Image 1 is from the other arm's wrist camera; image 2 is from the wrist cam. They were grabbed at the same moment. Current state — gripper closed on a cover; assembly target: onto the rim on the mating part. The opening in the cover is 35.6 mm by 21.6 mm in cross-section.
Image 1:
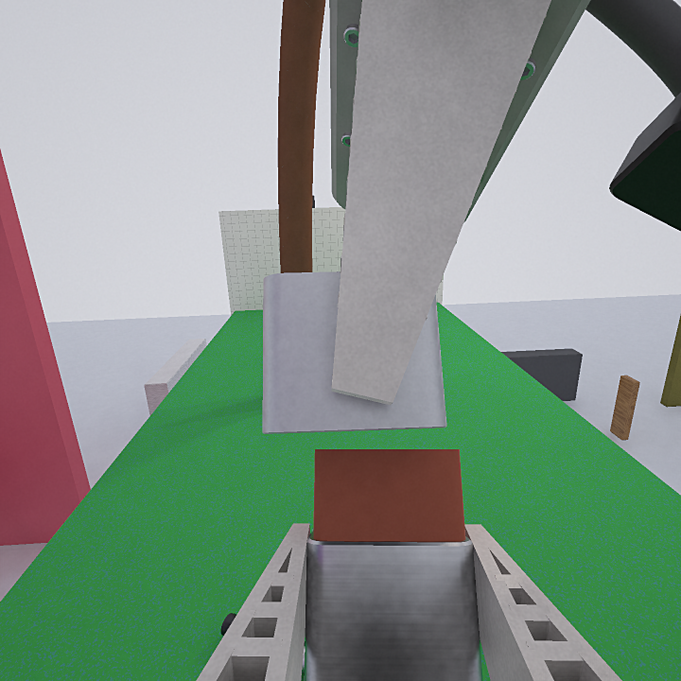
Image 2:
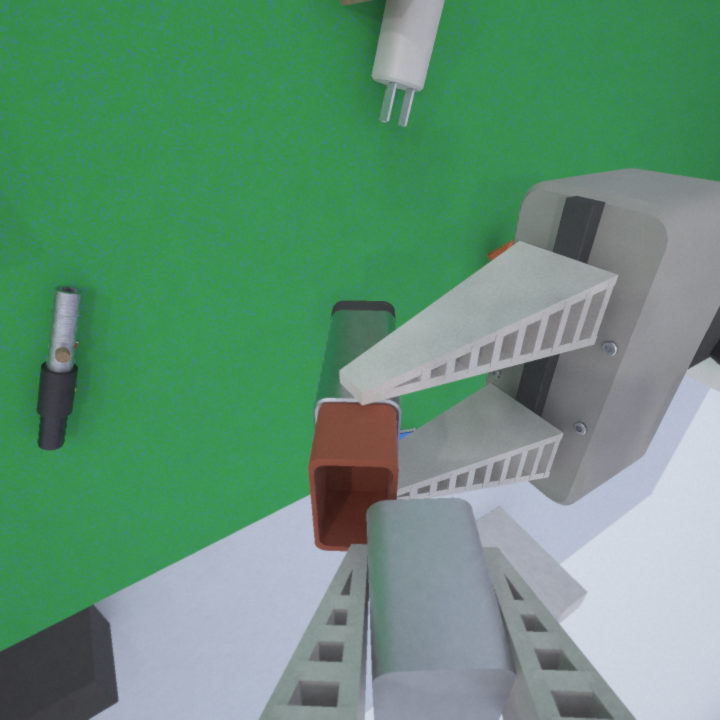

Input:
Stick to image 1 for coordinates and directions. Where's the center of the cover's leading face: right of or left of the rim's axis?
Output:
left

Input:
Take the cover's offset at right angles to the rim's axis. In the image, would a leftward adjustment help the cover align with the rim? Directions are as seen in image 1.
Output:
No

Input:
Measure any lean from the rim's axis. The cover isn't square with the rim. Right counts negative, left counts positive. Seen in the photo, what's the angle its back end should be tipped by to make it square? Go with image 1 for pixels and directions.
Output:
-2°

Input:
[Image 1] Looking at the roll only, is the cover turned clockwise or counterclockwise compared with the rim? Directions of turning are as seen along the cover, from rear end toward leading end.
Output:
counterclockwise

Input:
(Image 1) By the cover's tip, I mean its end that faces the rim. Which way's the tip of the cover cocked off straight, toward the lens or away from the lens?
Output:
Away

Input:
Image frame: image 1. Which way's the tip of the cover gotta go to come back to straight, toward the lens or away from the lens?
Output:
Toward

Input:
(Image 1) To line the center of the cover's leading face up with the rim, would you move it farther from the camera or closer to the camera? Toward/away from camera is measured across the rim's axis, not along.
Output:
farther

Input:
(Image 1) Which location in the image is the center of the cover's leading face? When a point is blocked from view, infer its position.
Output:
(353, 430)

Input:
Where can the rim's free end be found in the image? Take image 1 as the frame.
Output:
(384, 449)

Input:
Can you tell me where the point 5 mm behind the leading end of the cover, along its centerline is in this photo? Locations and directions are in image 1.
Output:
(352, 407)

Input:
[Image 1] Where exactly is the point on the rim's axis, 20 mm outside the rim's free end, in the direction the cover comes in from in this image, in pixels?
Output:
(382, 373)

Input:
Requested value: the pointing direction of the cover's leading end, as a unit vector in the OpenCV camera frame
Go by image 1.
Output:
[0.03, 0.98, -0.20]

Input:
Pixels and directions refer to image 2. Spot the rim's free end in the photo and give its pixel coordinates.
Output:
(353, 509)

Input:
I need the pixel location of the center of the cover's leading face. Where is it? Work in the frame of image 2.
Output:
(416, 546)

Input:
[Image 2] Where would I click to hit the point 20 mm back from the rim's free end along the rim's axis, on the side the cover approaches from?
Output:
(348, 589)

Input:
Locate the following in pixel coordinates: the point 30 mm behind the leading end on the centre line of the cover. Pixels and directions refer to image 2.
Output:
(435, 691)

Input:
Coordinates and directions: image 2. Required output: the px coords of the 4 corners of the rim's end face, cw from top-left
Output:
(307, 458), (399, 461), (392, 553), (315, 550)

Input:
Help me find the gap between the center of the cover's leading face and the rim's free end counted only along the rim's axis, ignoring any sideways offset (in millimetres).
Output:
4 mm

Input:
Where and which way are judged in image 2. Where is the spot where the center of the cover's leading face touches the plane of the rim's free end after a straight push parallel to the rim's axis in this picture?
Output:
(415, 532)

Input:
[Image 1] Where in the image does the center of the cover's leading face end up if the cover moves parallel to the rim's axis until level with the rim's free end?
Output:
(353, 449)

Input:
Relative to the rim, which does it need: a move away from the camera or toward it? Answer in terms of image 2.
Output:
toward

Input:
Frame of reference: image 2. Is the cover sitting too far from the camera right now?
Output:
Yes
